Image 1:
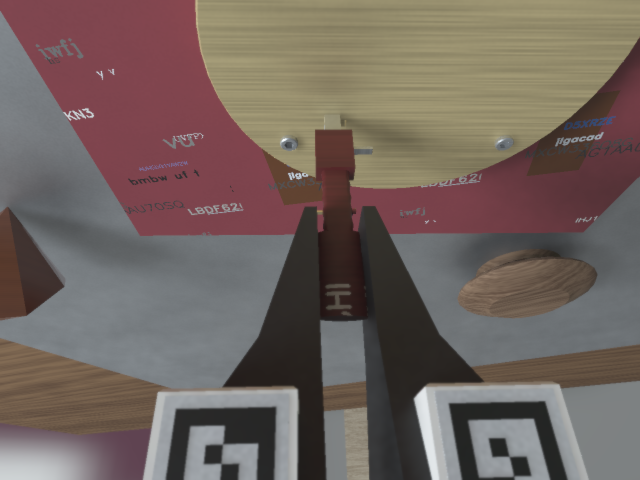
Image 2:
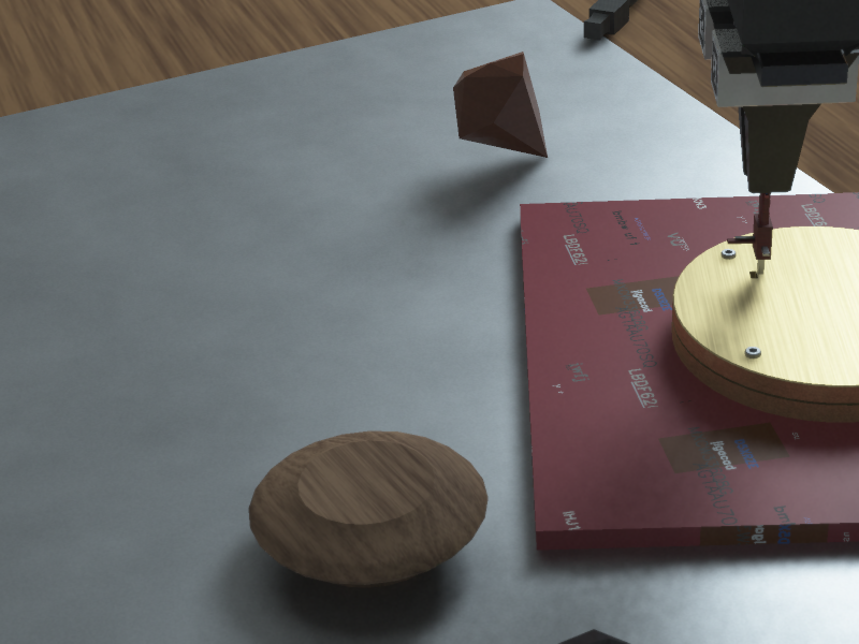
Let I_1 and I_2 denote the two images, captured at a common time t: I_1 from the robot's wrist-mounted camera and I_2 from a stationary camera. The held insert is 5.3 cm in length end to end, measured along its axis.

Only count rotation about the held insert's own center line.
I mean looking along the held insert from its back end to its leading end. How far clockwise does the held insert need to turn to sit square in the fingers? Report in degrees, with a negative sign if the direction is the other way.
0.0
